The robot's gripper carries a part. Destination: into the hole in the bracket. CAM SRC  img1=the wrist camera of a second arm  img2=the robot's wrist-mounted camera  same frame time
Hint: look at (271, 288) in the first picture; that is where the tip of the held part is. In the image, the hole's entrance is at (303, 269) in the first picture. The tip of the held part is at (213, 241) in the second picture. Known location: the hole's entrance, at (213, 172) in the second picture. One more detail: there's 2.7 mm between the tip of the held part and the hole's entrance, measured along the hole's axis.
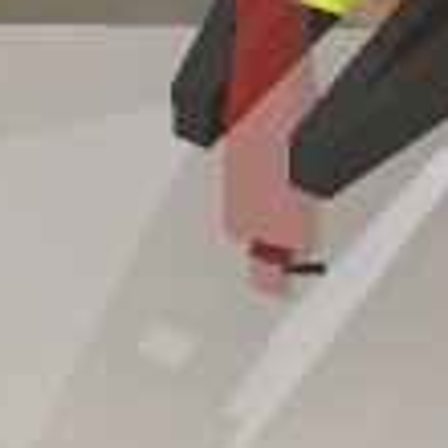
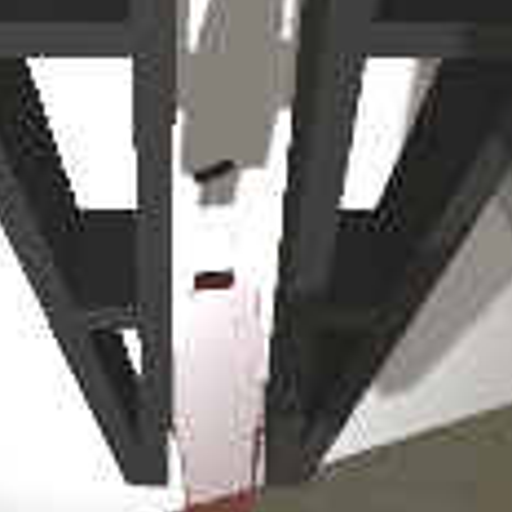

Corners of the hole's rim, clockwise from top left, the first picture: (282, 262), (325, 263), (325, 275), (281, 274)
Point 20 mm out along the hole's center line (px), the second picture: (216, 336)
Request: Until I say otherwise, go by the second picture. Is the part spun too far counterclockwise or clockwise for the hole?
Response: Clockwise
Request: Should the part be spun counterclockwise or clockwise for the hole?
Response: Counterclockwise
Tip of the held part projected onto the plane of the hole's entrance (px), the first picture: (271, 308)
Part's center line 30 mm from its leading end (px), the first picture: (272, 52)
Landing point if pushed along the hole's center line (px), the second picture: (213, 220)
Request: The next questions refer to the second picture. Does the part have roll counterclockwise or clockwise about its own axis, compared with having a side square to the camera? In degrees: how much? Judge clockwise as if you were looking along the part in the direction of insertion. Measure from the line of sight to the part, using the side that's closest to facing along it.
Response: Hard to tell from this view: somewhere between 3.0 degrees clockwise and 30.0 degrees counterclockwise. A closer look or another angle would help.
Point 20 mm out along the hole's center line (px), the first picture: (310, 114)
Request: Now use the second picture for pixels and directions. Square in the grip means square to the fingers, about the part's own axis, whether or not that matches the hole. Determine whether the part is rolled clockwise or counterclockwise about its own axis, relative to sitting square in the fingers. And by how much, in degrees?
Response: Can't tell exactly from this view: probably between 14.0 degrees clockwise and 16.0 degrees counterclockwise. A closer look or another angle would help.
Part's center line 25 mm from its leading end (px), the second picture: (218, 457)
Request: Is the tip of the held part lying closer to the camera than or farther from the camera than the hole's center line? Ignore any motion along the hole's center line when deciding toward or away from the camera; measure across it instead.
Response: Farther
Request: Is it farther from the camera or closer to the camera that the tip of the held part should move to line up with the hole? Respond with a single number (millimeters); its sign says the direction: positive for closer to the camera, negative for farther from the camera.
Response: 6
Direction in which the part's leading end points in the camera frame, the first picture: [0.07, 0.60, 0.79]
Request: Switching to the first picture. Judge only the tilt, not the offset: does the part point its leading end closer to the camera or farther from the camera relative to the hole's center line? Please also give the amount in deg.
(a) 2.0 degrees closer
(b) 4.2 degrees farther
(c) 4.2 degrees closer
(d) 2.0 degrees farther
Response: d
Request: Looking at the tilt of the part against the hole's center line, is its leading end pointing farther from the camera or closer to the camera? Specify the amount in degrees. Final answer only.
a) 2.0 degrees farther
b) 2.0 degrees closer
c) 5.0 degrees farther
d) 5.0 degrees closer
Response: a
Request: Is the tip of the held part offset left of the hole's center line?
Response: Yes
